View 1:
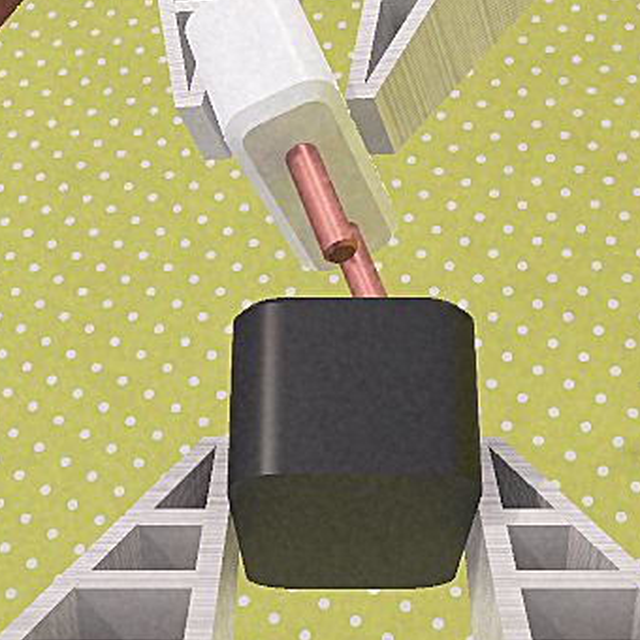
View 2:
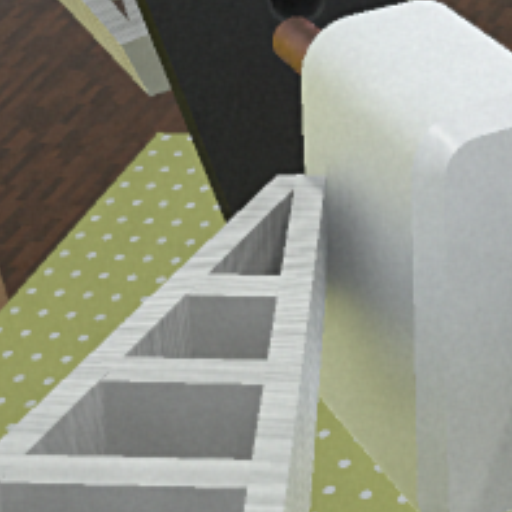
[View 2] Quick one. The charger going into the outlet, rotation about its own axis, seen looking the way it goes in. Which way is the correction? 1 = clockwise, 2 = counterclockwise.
2
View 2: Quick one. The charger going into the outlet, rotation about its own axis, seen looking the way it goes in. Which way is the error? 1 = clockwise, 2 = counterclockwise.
1
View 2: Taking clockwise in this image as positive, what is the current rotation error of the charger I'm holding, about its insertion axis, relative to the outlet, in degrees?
+16°
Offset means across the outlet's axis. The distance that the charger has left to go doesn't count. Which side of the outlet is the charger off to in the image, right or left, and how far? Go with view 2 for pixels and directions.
Left, 4 mm
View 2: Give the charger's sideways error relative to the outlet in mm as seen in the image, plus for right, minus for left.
-4 mm
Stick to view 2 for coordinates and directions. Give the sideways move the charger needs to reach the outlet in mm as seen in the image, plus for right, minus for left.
+4 mm
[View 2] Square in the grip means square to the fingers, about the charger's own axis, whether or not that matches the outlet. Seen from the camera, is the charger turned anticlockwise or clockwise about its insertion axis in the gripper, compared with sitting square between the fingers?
Anticlockwise
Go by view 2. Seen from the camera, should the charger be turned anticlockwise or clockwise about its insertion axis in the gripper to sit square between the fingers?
Clockwise
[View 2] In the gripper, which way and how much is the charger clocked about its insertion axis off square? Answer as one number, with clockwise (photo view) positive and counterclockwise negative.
-2°
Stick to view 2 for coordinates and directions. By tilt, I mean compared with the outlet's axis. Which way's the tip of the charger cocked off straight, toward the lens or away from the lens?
Toward
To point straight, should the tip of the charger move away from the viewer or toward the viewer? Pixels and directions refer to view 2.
away
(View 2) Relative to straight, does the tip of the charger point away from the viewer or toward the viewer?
toward
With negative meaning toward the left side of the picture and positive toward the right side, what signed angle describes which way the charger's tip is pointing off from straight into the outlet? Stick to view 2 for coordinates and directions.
-19°
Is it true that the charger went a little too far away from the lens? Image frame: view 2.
No
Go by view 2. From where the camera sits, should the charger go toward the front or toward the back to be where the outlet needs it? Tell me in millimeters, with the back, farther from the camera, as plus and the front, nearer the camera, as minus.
+2 mm
